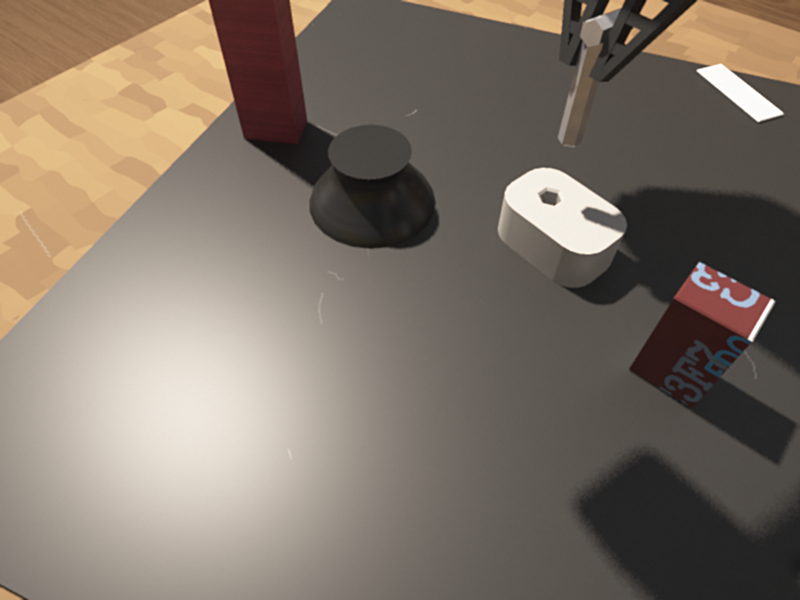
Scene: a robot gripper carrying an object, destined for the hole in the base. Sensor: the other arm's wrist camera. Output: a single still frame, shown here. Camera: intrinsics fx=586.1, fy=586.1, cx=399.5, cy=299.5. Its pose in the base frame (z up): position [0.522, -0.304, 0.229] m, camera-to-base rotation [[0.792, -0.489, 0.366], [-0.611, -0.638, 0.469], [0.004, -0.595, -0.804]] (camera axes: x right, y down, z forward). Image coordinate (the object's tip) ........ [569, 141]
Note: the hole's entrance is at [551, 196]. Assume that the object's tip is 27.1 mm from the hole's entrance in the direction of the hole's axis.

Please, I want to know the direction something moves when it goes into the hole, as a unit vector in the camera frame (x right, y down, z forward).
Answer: [0.00, 0.59, 0.80]
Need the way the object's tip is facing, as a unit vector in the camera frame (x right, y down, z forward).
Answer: [-0.03, 0.68, 0.73]
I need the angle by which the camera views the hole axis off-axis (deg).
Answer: 48°
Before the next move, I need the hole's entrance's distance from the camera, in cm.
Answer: 25.3 cm
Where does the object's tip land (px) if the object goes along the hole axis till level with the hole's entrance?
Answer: [553, 194]
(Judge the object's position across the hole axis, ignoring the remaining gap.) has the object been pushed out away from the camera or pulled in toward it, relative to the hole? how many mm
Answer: pushed out away from the camera, 1.4 mm
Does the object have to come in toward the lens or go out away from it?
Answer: in
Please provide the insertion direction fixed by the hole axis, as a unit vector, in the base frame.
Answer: [0.00, 0.00, -1.00]
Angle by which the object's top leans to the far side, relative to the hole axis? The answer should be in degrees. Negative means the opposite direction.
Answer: 7
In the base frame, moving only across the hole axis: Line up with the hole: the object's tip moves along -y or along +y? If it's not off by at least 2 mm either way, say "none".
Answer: none
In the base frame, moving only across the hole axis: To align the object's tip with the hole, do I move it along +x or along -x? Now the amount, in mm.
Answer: -x, 1.6 mm
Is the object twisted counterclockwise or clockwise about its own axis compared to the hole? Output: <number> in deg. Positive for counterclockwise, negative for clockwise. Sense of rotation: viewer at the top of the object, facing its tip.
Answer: 0
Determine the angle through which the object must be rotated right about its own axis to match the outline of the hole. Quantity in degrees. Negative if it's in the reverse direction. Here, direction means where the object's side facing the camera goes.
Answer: 0
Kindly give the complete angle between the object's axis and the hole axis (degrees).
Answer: 7°
